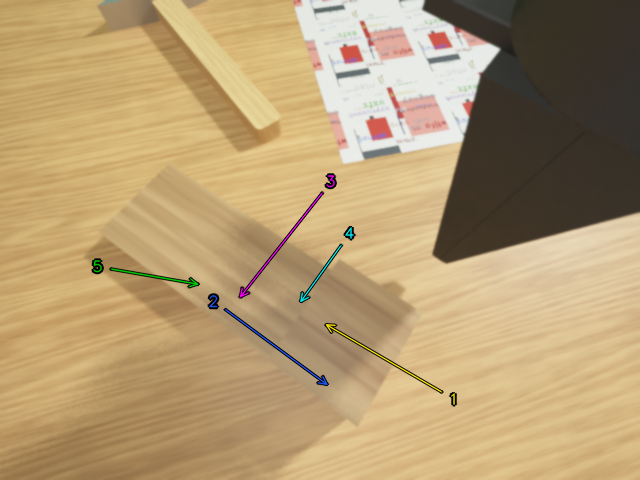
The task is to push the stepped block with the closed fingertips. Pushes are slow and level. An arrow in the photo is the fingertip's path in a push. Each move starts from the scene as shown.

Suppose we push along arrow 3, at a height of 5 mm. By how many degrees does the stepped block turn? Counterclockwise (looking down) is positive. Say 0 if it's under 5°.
23

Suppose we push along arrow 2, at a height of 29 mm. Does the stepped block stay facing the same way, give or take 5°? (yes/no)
no
